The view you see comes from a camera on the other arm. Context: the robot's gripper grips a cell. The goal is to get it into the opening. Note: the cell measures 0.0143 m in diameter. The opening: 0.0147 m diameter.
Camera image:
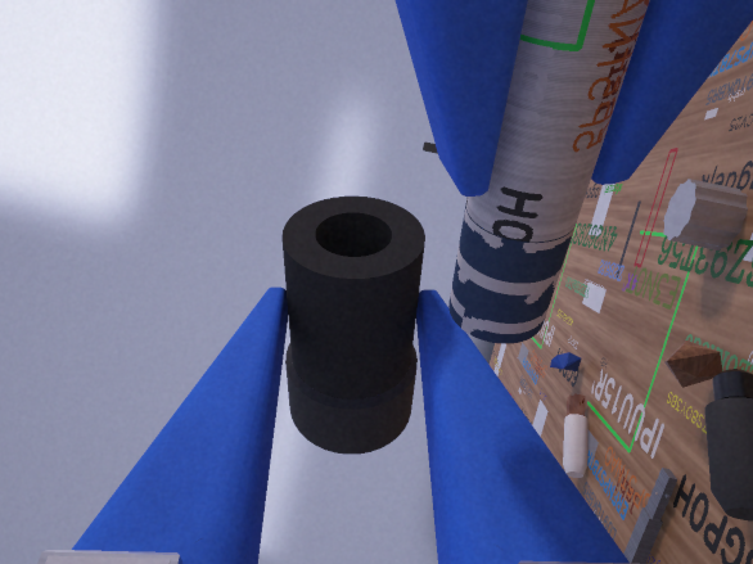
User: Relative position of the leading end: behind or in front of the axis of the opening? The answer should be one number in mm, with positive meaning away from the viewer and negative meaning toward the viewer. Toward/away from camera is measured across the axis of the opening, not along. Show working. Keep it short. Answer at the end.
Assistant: Leading end at (495, 312), opening at (353, 233)
Gap along the axis ≈ 3.9 mm
Pushed straight in, it lands at (491, 330)
Its miss has a component of 81.5 px toward the viewer
Scale that way ≈ 3.59 px/mm
Offset = 81.5 / 3.59 = 22.7 mm
=> -22.7
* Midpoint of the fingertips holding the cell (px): (529, 174)
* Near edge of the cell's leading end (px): (496, 345)
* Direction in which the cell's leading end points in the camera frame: [0.00, 0.74, 0.68]
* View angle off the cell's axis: 49°
